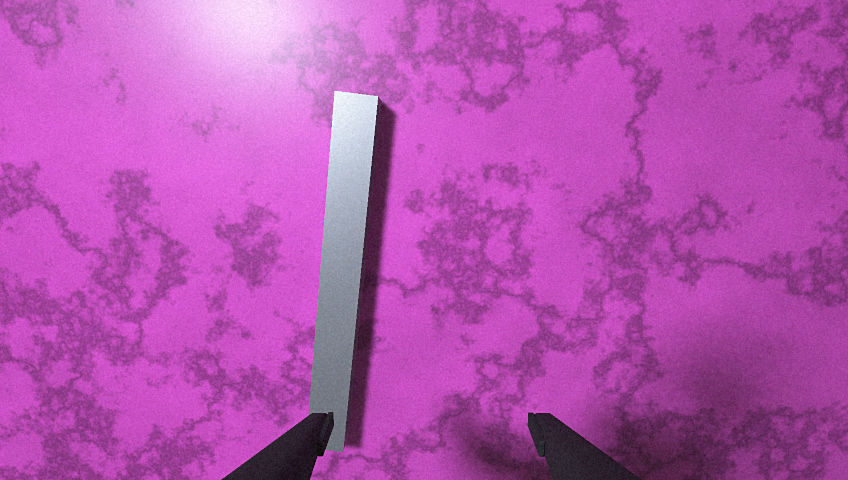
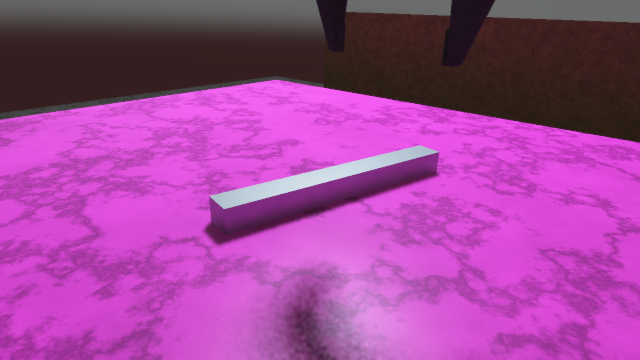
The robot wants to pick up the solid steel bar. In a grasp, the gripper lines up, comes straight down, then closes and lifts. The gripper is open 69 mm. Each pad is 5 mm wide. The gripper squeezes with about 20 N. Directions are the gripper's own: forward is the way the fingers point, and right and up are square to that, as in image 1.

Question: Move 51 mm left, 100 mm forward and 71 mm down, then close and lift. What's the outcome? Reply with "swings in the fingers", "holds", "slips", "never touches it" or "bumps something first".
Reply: swings in the fingers

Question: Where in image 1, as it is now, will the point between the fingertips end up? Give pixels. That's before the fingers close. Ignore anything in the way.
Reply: (346, 430)

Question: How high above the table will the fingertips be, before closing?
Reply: 5 mm
